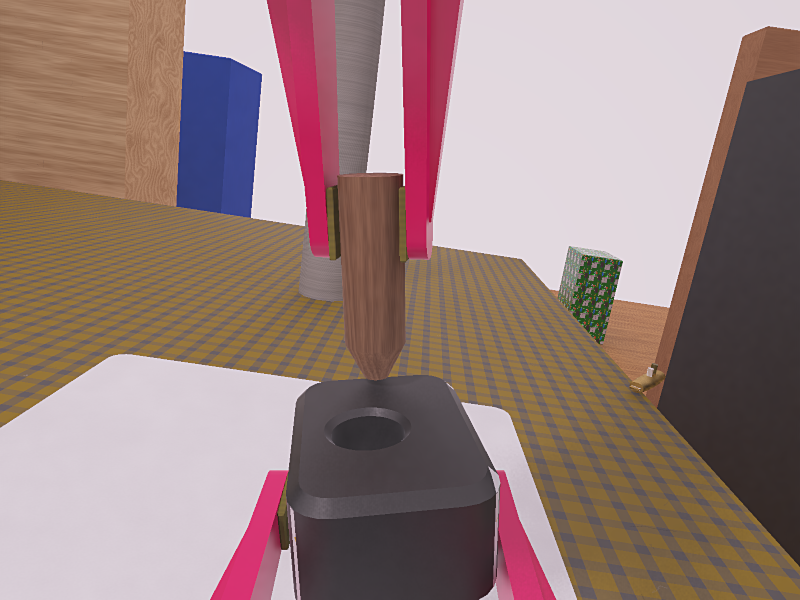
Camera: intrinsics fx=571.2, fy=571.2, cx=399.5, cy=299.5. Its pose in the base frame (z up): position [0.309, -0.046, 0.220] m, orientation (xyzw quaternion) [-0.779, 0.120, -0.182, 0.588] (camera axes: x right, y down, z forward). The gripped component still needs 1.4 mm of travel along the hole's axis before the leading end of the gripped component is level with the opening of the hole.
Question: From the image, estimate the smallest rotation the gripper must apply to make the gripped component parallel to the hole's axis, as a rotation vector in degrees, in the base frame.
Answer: [0, 0, 0]

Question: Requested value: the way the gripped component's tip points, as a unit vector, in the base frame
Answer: [0.16, -0.04, -0.99]

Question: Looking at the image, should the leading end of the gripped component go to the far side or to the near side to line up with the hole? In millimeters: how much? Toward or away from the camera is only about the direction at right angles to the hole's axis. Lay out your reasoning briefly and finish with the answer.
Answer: Tip at (376,375), hole at (367,427)
Gap along the axis ≈ 1.4 mm
Pushed straight in, it lands at (376,380)
Its miss has a component of 45.9 px to the far side
Scale that way ≈ 2.08 px/mm
Offset = 45.9 / 2.08 = 22.1 mm
=> near side, 22.1 mm

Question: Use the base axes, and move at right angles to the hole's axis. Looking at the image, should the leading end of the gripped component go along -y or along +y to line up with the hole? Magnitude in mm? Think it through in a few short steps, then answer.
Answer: Move right ≈ -2.2 mm, along [0.93, -0.34, 0.16]
Move to the far side ≈ -22.1 mm, along [0.35, 0.94, 0.02]
y: -2.2 × -0.34 + -22.1 × 0.94 = -20.0 mm
=> -y, 20.0 mm

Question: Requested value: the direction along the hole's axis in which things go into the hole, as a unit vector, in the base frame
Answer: [0.16, -0.04, -0.99]

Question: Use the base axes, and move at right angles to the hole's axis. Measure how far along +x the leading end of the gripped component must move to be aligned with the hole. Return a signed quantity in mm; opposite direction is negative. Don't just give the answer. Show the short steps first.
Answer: Move right ≈ -2.2 mm, along [0.93, -0.34, 0.16]
Move to the far side ≈ -22.1 mm, along [0.35, 0.94, 0.02]
x: -2.2 × 0.93 + -22.1 × 0.35 = -9.8 mm
=> -9.8

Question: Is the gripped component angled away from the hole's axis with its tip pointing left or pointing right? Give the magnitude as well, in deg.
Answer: 0 degrees
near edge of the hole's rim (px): (368,446)
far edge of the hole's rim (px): (367,410)
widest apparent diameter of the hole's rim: 74 px
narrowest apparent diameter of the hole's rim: 36 px
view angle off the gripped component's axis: 67 degrees
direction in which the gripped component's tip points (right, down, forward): [0.02, 0.96, 0.28]
